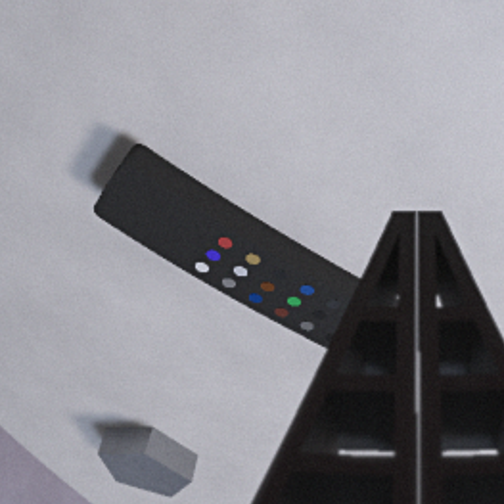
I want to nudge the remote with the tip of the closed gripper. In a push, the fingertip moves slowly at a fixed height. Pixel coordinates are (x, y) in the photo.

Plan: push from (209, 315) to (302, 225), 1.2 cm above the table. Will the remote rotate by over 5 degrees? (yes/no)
yes
